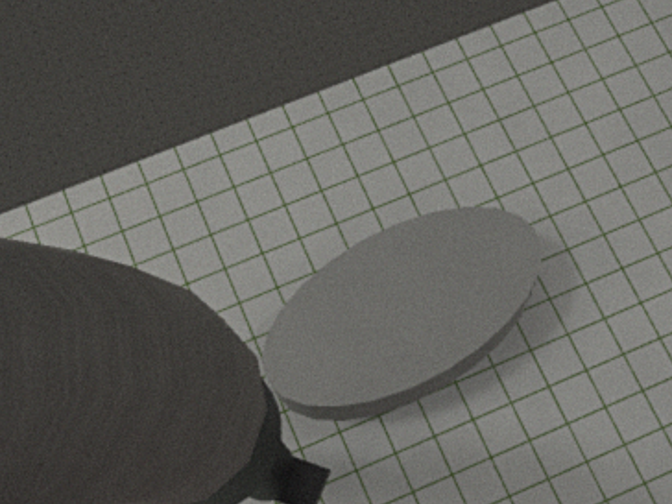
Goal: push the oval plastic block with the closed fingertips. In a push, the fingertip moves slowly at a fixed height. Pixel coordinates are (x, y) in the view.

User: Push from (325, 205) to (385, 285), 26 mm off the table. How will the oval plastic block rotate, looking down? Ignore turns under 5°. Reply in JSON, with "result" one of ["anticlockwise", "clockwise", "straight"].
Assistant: {"result": "straight"}
